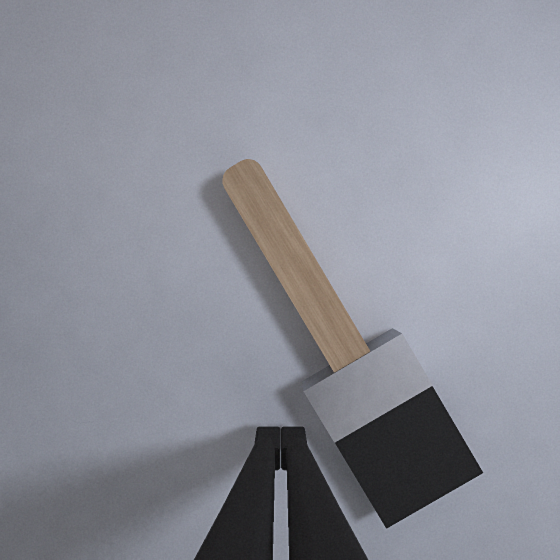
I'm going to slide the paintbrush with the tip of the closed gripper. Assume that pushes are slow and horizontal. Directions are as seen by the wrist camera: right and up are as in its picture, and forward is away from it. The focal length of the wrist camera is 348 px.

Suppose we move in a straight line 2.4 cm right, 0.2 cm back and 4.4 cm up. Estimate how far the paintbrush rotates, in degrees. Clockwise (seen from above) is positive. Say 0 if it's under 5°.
18
